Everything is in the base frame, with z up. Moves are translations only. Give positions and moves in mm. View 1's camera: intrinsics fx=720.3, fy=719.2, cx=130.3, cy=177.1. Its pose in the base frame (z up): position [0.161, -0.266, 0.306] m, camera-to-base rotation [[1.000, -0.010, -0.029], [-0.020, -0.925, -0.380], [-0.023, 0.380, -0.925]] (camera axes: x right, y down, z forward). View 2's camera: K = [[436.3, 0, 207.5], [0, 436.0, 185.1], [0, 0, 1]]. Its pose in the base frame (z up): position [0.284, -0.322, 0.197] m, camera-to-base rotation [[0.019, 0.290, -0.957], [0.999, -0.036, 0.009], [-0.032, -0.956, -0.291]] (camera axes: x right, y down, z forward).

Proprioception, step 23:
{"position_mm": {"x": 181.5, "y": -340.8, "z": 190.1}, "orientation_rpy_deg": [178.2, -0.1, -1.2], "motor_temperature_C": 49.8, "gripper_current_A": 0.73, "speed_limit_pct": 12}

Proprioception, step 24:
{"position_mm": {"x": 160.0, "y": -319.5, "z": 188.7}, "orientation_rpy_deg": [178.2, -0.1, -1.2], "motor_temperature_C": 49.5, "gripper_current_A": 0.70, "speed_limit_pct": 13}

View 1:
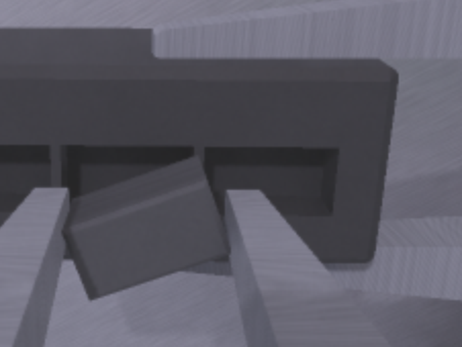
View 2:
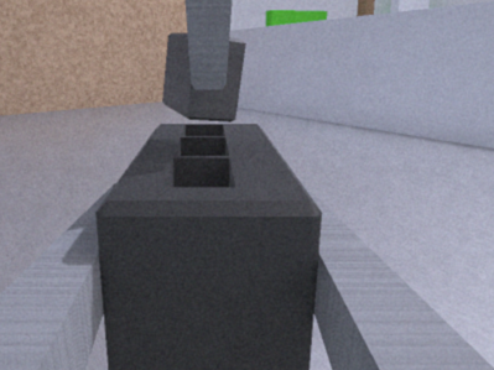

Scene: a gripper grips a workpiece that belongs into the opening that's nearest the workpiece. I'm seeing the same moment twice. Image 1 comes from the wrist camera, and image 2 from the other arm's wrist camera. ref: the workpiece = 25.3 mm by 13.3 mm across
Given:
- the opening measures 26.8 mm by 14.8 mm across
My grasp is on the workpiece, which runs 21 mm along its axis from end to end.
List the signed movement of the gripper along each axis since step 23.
{"x": -21.5, "y": 21.3, "z": -1.4}
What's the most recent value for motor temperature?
49.5 C
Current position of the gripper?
{"x": 160.0, "y": -319.5, "z": 188.7}
